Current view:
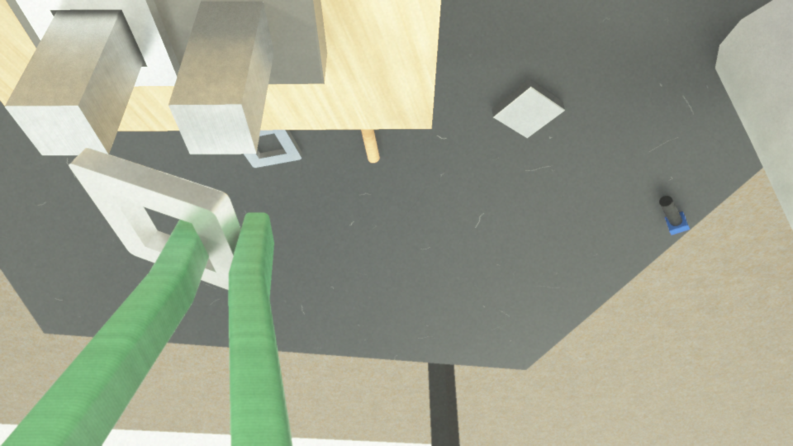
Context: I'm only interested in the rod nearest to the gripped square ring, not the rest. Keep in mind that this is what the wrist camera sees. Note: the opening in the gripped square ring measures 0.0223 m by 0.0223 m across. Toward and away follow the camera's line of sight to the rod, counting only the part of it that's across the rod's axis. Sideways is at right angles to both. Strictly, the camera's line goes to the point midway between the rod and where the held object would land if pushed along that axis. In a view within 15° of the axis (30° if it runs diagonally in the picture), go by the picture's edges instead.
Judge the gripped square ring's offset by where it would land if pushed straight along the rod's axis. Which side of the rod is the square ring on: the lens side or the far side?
the far side
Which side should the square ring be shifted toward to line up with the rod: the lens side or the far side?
the lens side
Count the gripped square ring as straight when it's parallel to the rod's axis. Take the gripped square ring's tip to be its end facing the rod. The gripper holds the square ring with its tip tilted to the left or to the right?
The tip is tilted to the right.
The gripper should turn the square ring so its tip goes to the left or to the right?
So the tip goes to the left.
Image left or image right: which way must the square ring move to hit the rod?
Image right
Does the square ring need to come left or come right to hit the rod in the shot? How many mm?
Right, 3.2 mm
